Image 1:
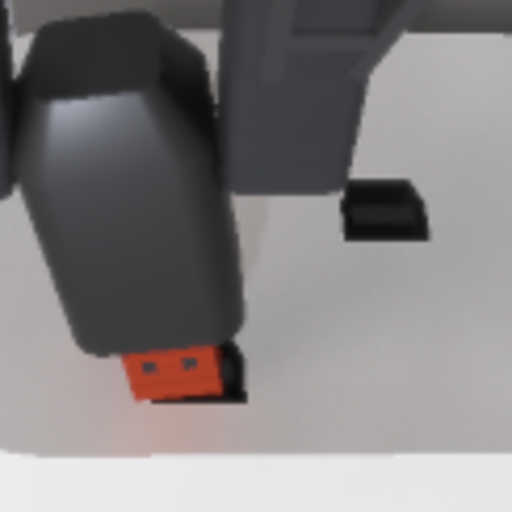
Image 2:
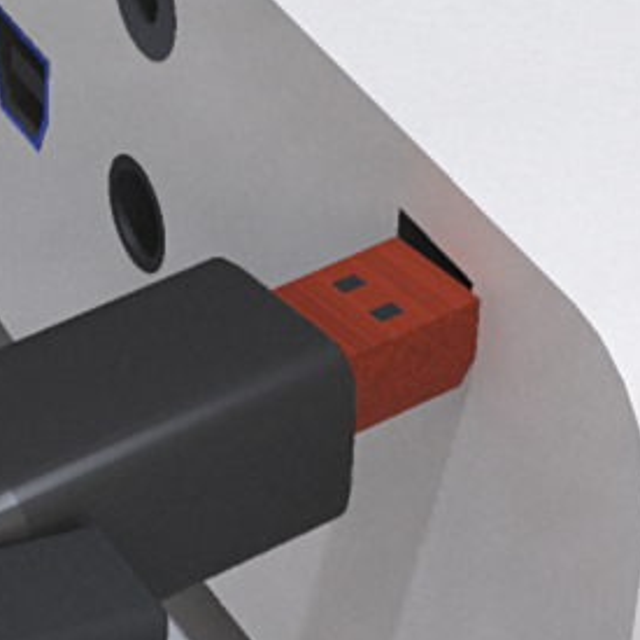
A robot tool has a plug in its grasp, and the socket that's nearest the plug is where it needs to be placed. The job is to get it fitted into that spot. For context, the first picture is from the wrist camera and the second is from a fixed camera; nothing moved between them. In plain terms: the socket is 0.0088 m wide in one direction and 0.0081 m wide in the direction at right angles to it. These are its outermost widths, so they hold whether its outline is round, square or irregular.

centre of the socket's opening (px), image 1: (197, 366)
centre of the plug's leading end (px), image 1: (177, 364)
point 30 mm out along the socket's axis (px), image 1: (210, 159)
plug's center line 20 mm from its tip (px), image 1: (143, 235)
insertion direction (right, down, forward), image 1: [0.03, 0.54, 0.84]
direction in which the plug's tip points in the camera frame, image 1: [0.19, 0.54, 0.82]
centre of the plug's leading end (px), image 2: (437, 314)
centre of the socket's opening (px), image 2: (430, 297)
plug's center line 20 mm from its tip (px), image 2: (174, 432)
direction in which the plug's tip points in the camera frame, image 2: [0.81, -0.35, 0.47]
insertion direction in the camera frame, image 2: [0.89, -0.26, 0.37]
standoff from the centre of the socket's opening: 1 mm
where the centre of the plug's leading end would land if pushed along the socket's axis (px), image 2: (447, 311)
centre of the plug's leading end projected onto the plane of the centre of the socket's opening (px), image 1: (177, 368)
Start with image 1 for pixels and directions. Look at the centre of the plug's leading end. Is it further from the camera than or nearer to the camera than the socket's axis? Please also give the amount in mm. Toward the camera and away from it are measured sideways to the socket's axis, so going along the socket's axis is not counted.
0 mm
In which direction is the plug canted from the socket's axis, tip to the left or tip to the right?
right
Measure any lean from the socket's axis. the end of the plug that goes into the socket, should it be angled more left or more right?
left
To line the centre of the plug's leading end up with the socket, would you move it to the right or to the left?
right
